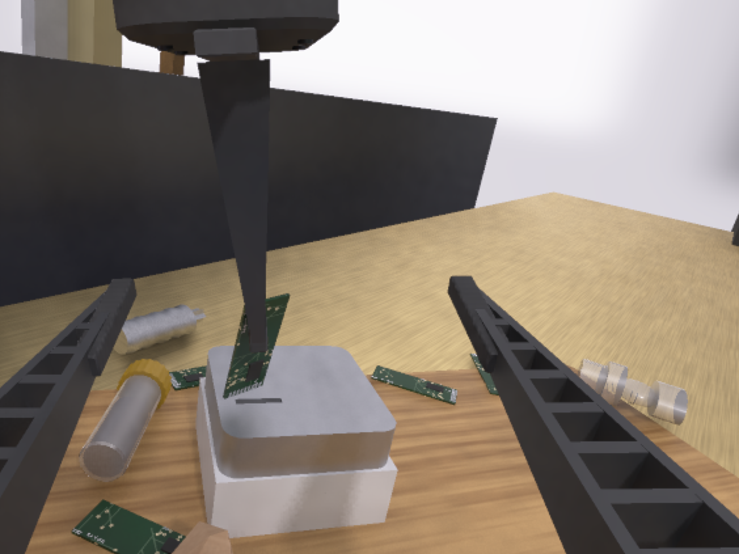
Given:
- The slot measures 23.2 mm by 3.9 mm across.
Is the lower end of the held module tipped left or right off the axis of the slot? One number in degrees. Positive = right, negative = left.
-5

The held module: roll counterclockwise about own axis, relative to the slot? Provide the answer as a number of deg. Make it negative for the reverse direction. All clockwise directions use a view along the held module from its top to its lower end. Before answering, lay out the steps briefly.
Across its lower end, its midline runs from [223, 398] to [261, 384]
Matched to the slot, that would run from [221, 391] to [264, 390]
So it's rolled about 20° counterclockwise
So: 20

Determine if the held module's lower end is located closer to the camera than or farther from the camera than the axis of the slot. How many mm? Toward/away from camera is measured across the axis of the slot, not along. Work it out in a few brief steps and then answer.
Lower end at [242, 391], slot at [258, 400]
Gap along the axis ≈ 5.9 mm
Pushed straight in, it lands at [241, 401]
Its miss has a component of 2.8 px closer to the camera
Scale that way ≈ 1.2 px/mm
Offset = 2.8 / 1.2 = 2.3 mm
So: closer, 2.3 mm

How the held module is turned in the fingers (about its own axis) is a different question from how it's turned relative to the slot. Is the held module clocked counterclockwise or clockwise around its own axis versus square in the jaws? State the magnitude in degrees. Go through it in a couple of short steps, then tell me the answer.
Across its lower end, its midline runs from [223, 398] to [261, 384]
Square in the fingers, that would run from [221, 387] to [264, 394]
So it's rolled about 32° counterclockwise
So: counterclockwise, 32°

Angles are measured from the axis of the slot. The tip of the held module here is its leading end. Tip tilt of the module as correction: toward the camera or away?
As correction, the tip should be tilted 21° toward the camera.

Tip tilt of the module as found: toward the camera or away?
As found, the tip is tilted 21° away from the camera.

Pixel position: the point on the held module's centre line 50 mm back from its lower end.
[262, 321]

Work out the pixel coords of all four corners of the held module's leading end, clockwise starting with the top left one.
[222, 396], [261, 383], [262, 385], [224, 399]

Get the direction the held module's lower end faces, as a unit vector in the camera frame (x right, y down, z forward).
[-0.22, 0.75, 0.62]

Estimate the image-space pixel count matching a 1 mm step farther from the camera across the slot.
1.2

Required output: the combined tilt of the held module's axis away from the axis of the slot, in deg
21°
